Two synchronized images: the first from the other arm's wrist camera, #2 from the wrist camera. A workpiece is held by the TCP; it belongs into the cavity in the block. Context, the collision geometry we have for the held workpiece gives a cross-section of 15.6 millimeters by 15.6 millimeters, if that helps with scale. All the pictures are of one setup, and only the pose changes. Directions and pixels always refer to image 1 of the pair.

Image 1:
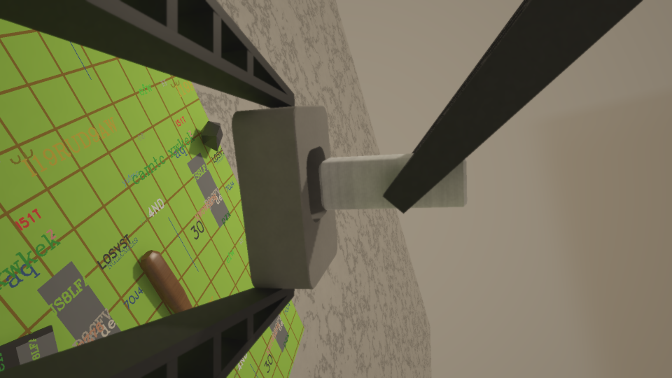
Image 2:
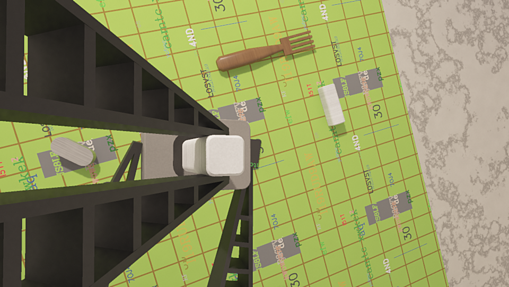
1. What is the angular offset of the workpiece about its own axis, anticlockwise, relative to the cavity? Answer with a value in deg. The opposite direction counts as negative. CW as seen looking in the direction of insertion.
0
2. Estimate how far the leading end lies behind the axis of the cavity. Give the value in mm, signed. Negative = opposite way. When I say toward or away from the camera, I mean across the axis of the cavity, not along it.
0.0
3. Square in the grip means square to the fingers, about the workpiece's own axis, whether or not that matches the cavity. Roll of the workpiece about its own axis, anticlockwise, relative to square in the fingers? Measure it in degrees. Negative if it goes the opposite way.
0
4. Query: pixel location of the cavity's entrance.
(318, 183)
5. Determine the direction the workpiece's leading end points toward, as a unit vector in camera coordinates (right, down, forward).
[-0.97, 0.03, 0.23]
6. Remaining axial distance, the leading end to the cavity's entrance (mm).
2.5 mm

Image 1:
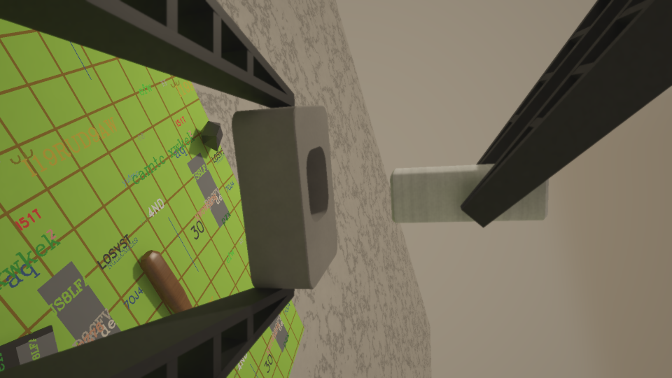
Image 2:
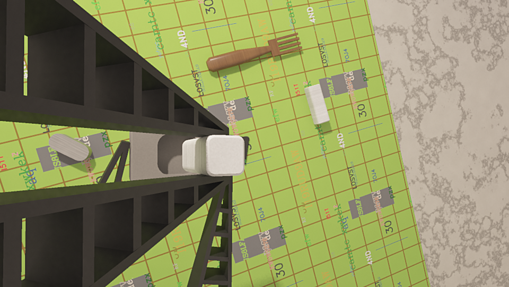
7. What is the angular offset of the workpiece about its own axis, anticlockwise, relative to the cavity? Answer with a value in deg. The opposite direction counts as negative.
0
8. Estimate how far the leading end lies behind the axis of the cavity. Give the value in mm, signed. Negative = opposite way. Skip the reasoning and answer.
0.6
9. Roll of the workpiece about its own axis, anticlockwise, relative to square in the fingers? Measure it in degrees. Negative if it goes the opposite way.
0
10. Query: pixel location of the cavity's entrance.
(318, 183)
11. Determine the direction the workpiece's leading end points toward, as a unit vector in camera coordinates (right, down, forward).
[-0.98, 0.03, 0.21]
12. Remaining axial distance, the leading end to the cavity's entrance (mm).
24.2 mm

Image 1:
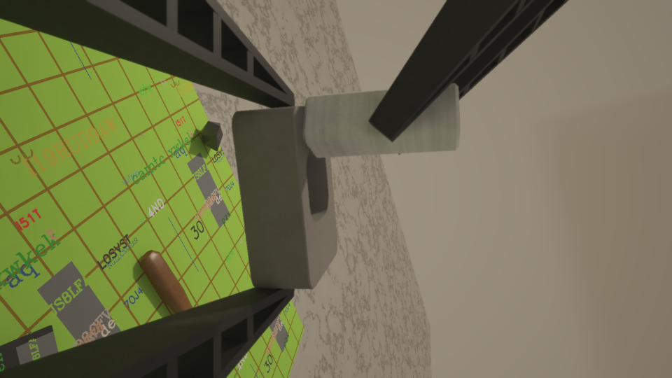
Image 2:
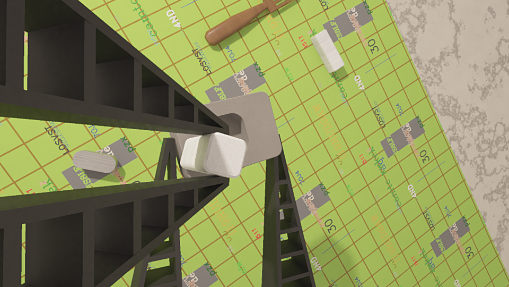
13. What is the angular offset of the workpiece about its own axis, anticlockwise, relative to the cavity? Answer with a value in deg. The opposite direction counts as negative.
-31
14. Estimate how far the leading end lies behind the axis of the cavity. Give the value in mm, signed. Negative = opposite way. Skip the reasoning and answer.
-7.1
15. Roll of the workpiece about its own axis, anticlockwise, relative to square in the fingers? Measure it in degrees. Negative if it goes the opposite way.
-15
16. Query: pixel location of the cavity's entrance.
(318, 183)
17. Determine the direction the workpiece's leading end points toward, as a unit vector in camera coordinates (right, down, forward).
[-0.97, 0.03, 0.23]
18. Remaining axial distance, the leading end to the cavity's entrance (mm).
0.6 mm

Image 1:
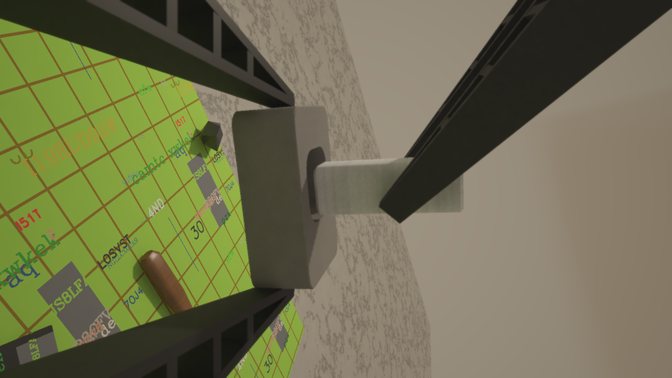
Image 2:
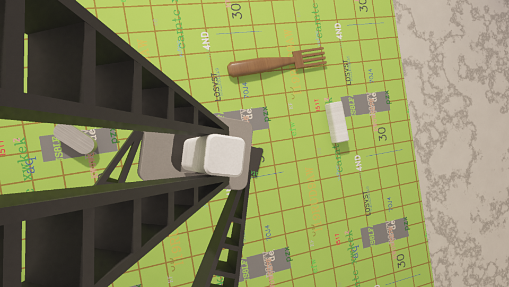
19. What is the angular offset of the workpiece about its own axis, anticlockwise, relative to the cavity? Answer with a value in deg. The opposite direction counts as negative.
0
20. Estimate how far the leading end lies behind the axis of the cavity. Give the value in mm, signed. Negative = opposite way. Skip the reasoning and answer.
-2.2
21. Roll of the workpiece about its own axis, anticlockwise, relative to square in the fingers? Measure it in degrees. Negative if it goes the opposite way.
-7
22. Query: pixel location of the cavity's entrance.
(318, 183)
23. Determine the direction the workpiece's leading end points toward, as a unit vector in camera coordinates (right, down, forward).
[-0.97, 0.03, 0.23]
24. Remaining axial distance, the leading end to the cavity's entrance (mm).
1.4 mm

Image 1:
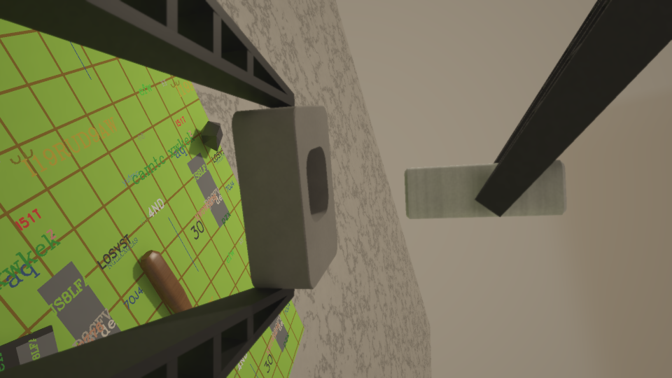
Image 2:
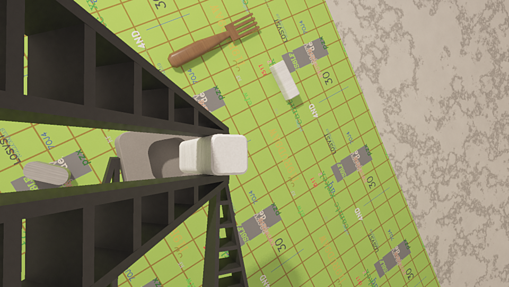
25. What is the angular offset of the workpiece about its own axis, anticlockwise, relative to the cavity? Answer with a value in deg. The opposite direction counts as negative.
-12
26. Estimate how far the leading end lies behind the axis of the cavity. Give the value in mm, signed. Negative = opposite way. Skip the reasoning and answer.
0.6
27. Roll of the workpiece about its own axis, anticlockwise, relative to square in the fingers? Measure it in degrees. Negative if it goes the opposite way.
0
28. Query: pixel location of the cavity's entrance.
(318, 183)
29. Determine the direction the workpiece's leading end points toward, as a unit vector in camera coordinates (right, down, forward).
[-0.97, 0.04, 0.23]
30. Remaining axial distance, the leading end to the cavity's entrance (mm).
28.6 mm
